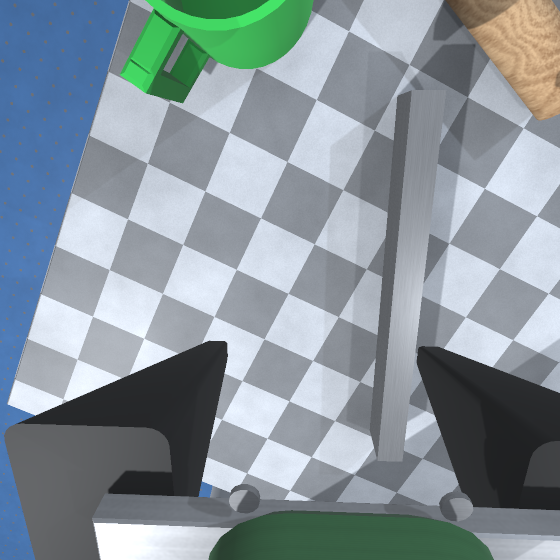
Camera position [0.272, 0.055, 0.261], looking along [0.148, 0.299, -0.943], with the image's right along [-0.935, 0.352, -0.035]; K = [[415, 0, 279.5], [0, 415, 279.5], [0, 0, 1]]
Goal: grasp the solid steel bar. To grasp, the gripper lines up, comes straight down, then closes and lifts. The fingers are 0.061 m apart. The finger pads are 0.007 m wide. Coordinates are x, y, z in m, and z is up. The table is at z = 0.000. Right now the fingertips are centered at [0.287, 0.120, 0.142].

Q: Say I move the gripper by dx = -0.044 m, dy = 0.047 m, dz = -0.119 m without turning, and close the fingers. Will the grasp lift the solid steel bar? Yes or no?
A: Yes
